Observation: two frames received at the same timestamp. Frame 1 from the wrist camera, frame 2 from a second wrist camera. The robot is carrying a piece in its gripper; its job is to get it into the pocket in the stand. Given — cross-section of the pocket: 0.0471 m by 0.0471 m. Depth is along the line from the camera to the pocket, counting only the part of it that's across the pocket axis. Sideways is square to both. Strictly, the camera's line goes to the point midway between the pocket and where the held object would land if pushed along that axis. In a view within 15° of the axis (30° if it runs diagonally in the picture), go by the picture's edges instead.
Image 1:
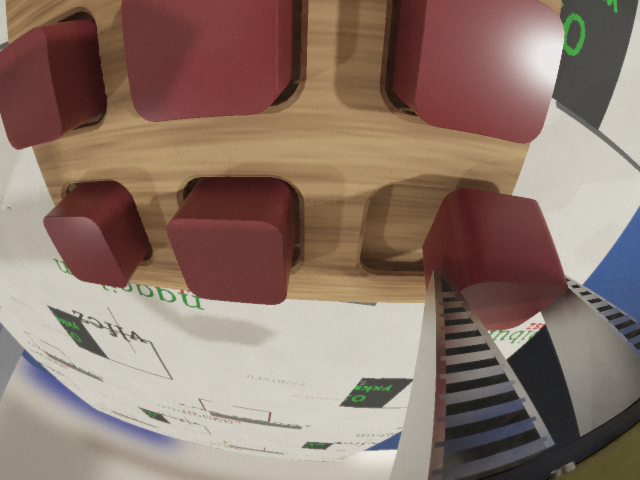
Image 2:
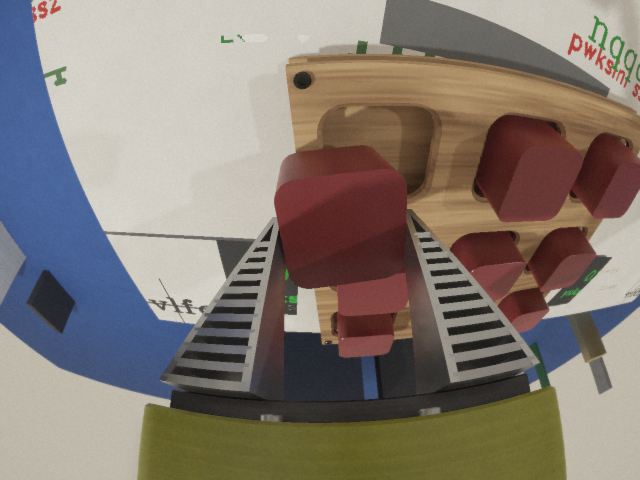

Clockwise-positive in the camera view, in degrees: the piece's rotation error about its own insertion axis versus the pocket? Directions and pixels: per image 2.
-2°

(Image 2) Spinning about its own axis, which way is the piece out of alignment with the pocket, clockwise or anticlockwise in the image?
It's out anticlockwise.

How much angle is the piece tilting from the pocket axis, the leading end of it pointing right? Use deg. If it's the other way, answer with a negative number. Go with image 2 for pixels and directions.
-7

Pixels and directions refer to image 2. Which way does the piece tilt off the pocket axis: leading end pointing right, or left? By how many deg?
7° left

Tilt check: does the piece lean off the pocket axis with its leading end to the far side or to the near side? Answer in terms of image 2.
Far side

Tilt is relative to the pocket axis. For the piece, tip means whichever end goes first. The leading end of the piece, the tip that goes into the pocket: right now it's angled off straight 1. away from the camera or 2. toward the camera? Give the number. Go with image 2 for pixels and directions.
1

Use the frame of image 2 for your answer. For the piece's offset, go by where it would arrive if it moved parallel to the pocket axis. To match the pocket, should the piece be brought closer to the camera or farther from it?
Closer

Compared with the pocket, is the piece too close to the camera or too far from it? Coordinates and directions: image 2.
Too far

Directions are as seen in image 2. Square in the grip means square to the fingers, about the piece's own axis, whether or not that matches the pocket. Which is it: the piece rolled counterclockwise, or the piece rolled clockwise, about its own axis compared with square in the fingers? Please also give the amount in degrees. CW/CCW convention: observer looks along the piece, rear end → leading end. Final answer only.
1° counterclockwise
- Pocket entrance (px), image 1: (420, 239)
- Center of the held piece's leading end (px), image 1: (479, 229)
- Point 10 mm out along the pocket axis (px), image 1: (426, 256)
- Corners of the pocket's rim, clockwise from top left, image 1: (372, 184), (488, 195), (452, 279), (357, 277)
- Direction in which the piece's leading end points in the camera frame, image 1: [0.11, -0.82, 0.57]
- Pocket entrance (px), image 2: (380, 160)
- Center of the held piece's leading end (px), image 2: (333, 195)
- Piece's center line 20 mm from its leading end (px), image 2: (339, 216)
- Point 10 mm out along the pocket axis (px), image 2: (384, 173)
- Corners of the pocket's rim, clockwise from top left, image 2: (320, 109), (441, 109), (424, 201), (326, 205)
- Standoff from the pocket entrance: 7 mm
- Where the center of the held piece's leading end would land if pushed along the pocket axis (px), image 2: (332, 185)
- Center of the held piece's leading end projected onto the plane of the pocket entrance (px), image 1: (473, 218)

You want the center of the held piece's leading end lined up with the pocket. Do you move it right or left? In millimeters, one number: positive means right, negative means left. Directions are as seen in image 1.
-24

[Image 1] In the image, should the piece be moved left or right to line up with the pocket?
Left
